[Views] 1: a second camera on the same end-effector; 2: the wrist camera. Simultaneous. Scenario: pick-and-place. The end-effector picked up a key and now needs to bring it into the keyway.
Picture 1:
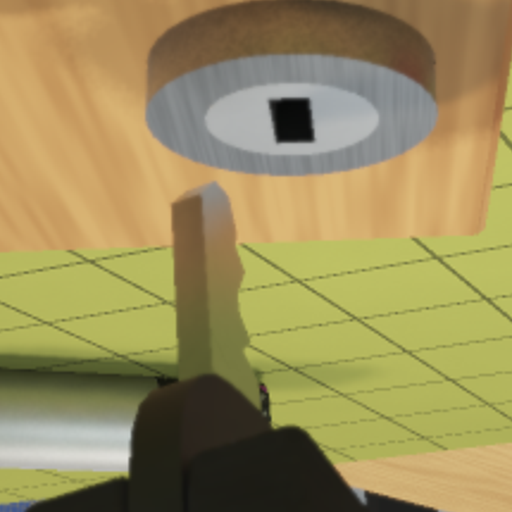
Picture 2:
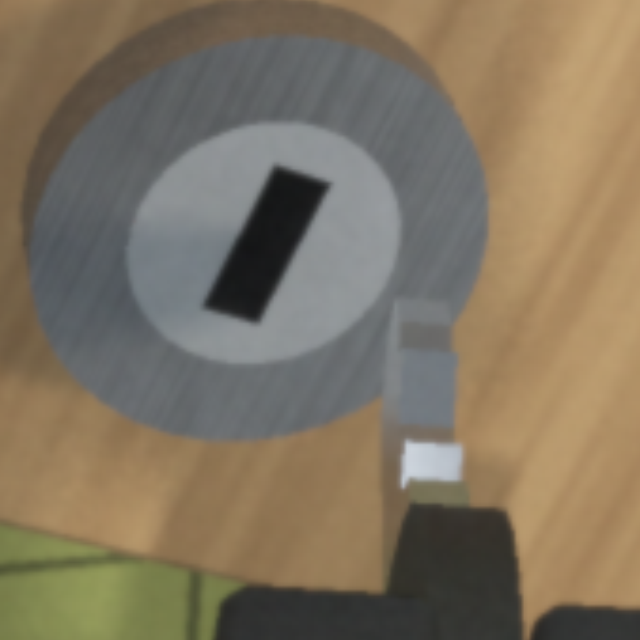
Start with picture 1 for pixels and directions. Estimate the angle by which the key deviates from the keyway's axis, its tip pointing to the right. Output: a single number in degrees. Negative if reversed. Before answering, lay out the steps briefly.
Tip at x=207, y=193
20 mm back along its center line: x=222, y=422
If it were straight, that would be at x=201, y=446
The difference has a component of 22.7 px to the right
At about 13.83 px/mm, that's 22.7 / 13.83 = 1.6 mm
Its back end leans asin(1.6 / 20) = 5° that way, so its tip points to the left
So: -5
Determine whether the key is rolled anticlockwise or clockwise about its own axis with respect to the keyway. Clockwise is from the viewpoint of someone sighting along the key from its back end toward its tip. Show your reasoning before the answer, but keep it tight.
Across its tip, its midline runs from x=192, y=198 to x=222, y=188
Matched to the keyway, that would run from x=191, y=195 to x=223, y=191
So it's rolled about 19° anticlockwise
So: anticlockwise
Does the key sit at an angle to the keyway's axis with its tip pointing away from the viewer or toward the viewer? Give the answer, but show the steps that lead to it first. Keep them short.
If it were straight, the key would be seen about 68° from end-on
It's seen about 54° from end-on
Its back end leans 68 - 54 = 14° toward the viewer, so its tip points away from the viewer
So: away
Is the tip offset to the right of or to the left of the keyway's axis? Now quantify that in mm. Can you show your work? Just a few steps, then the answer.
Tip at x=207, y=193, keyway at x=292, y=120
Gap along the axis ≈ 5.6 mm
Pushed straight in, it lands at x=209, y=129
Its miss has a component of 83.1 px to the left
Scale that way ≈ 12.19 px/mm
Offset = 83.1 / 12.19 = 6.8 mm
So: 6.8 mm left
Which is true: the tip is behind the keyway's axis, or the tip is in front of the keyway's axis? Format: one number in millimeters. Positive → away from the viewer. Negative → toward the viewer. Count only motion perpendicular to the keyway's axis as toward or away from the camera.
1.9
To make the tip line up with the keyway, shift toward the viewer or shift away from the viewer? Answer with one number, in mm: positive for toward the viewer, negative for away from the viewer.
1.9
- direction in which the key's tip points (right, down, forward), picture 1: [-0.13, -0.73, 0.67]
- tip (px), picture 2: x=417, y=318
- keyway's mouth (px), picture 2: x=266, y=244
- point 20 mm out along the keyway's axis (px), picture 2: x=340, y=467
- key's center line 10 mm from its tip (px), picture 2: x=422, y=459
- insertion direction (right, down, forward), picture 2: [-0.31, -0.36, 0.88]
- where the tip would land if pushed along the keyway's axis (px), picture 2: x=394, y=262
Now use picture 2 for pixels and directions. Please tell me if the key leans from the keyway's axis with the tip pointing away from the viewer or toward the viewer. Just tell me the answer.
toward
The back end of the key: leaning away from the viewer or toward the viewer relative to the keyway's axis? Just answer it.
away
